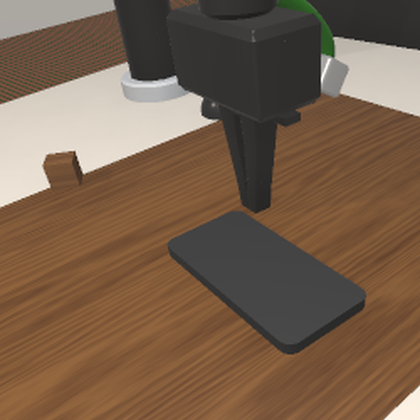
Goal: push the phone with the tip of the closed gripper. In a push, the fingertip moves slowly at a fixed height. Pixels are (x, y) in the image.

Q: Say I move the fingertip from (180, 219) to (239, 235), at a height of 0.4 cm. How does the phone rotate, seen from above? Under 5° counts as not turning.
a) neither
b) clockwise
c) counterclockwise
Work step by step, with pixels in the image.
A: In the image, it goes mostly right.
The center of mass is at (258, 271).
The push's line passes above the center of mass.
Pushing right, above the center of mass, turns it clockwise.
Answer: b
